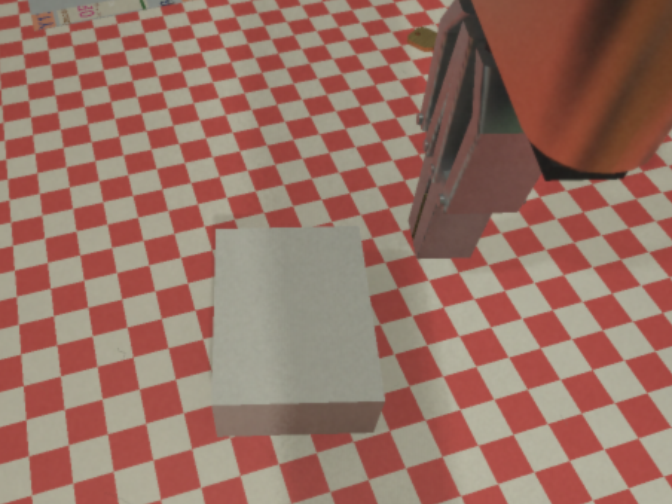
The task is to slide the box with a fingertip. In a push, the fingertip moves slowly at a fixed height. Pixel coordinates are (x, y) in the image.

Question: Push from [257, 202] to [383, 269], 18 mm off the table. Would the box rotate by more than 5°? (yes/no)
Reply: yes
